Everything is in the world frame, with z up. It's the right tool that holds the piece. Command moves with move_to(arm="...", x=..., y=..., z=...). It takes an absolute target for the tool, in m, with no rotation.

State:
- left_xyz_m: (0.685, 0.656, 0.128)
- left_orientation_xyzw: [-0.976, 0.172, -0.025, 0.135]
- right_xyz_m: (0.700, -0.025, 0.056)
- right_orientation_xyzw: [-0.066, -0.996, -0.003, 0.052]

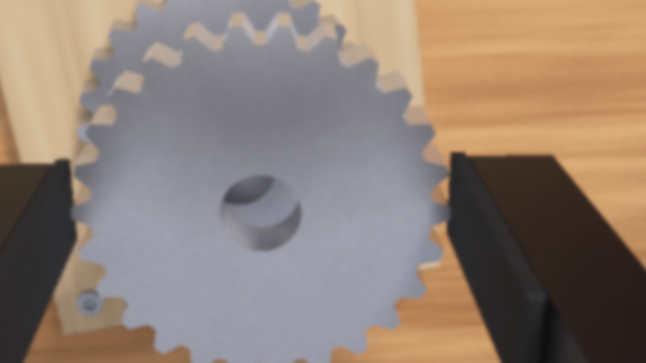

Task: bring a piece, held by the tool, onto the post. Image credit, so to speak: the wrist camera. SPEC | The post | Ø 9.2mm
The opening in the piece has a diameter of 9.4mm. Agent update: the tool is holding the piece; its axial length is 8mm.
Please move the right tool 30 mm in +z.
move_to(arm="right", x=0.700, y=-0.025, z=0.086)
